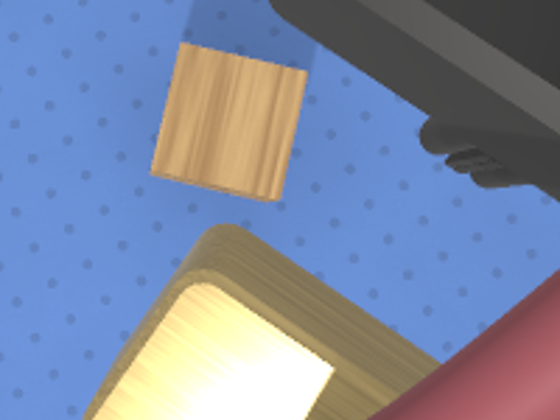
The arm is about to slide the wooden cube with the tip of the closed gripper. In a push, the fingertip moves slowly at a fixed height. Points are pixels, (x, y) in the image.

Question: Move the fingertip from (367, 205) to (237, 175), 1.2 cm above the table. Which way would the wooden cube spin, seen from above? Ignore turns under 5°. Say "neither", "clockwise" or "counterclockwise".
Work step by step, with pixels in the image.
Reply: In the image, it goes mostly left.
The center of mass is at (225, 125).
The push's line passes below the center of mass.
Pushing left, below the center of mass, turns it clockwise.
Answer: clockwise
